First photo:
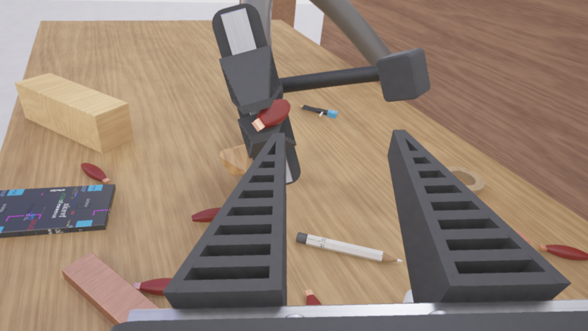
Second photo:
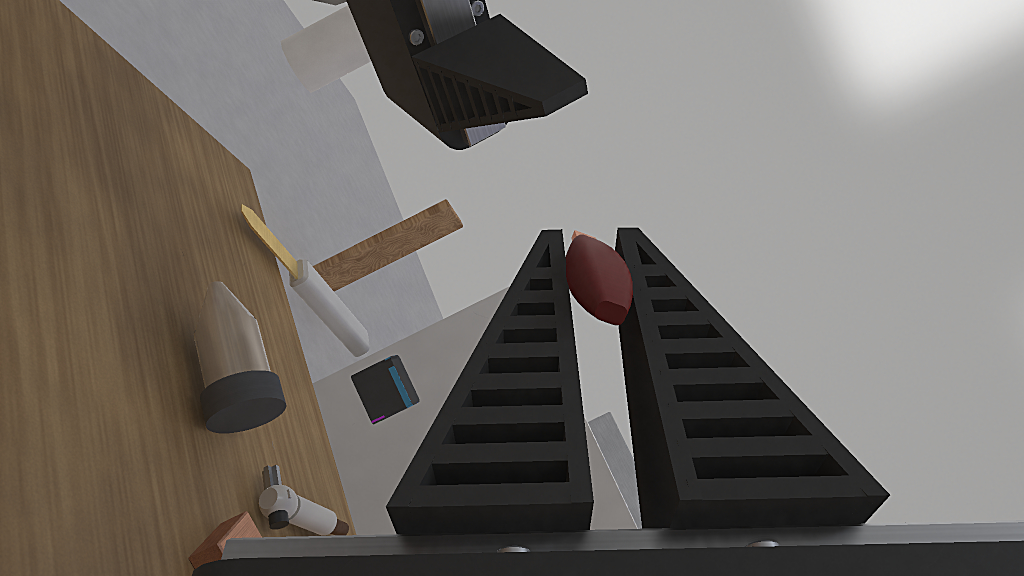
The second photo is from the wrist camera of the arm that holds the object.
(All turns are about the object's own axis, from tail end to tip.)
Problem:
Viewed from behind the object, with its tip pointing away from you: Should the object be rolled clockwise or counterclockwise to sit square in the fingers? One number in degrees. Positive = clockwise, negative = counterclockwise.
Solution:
-22

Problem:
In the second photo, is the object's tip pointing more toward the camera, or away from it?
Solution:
away

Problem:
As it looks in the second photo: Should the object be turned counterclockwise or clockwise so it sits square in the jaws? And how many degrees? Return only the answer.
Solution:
counterclockwise, 22°

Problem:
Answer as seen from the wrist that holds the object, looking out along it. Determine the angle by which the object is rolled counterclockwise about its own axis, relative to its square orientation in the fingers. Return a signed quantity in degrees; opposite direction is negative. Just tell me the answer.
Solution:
-22
